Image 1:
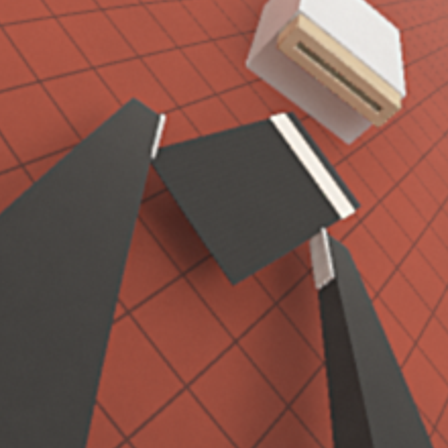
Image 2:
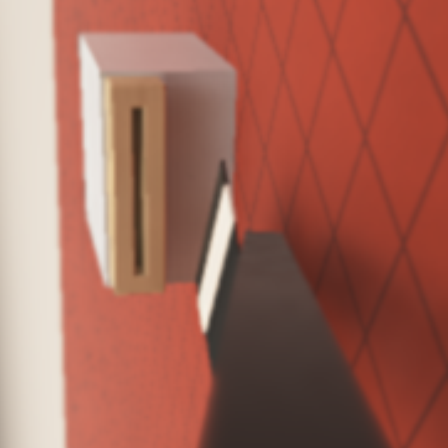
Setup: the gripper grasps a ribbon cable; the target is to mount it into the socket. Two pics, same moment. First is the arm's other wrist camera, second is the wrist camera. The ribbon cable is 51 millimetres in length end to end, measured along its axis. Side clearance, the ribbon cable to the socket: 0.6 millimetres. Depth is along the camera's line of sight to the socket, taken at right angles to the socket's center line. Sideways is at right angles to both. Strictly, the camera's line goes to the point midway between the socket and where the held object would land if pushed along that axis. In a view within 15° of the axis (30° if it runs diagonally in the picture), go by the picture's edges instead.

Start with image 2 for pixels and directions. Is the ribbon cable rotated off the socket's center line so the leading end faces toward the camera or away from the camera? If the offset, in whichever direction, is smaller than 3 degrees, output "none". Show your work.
Leading end at (208,224)
10 mm back along its center line: (218,283)
If it were straight, that would be at (223,249)
The difference has a component of 33.2 px away from the camera
At about 6.81 px/mm, that's 33.2 / 6.81 = 4.9 mm
Its tail end leans asin(4.9 / 10) = 29° that way, so its leading end points toward the camera
Answer: Toward

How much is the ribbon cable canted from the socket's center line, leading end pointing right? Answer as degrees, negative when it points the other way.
15
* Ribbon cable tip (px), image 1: (326,158)
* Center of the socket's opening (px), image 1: (340,78)
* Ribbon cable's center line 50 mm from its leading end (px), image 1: (189,216)
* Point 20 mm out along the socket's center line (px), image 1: (337,122)
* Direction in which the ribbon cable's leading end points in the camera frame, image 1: [0.57, -0.19, 0.80]
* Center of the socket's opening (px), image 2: (139,195)
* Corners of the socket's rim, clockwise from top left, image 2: (132,107), (143,107), (145,275), (135,275)
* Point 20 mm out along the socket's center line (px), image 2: (157,236)
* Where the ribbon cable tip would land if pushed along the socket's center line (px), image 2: (179,176)
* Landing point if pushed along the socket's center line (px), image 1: (331,101)
